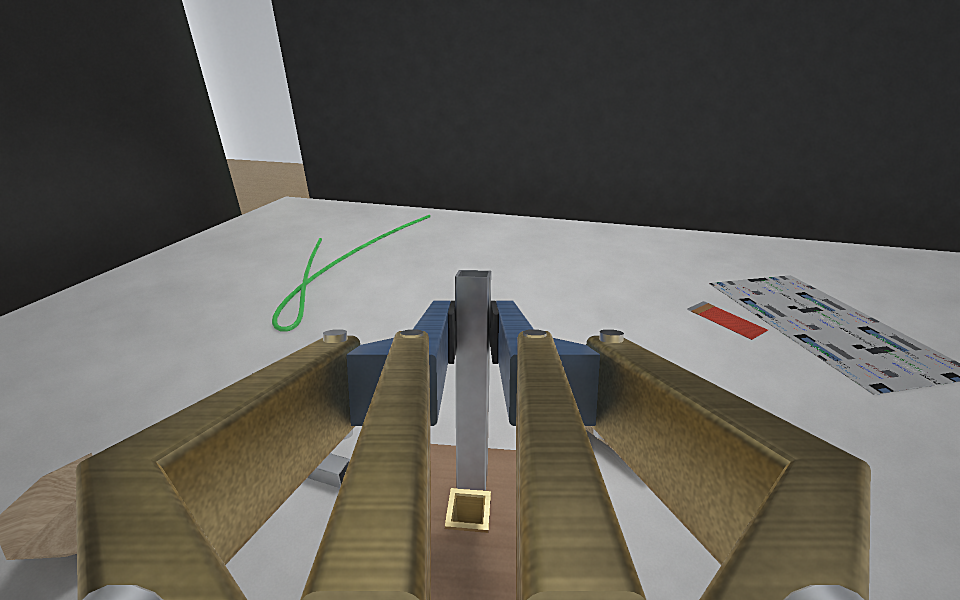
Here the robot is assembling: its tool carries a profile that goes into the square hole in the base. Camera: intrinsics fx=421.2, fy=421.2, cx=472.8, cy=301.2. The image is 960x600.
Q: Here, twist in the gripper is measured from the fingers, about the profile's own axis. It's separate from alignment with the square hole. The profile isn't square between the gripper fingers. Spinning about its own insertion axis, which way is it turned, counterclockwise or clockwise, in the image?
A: clockwise
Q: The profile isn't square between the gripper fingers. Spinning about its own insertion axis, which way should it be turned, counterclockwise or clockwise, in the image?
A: counterclockwise
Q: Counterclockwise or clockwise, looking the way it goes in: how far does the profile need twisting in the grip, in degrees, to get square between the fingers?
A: counterclockwise, 5.4 degrees
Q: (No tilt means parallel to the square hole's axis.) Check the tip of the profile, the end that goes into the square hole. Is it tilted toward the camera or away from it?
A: Toward the camera
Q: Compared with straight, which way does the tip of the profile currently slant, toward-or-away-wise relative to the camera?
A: Toward the camera
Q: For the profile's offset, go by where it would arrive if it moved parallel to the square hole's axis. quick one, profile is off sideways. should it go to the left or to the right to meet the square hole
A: to the left
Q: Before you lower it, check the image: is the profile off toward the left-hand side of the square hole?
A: No
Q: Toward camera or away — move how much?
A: 3 mm away from the camera.
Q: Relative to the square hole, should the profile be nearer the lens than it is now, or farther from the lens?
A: Farther
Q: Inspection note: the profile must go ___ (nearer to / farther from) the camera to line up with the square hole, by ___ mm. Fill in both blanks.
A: Farther from, 3 mm
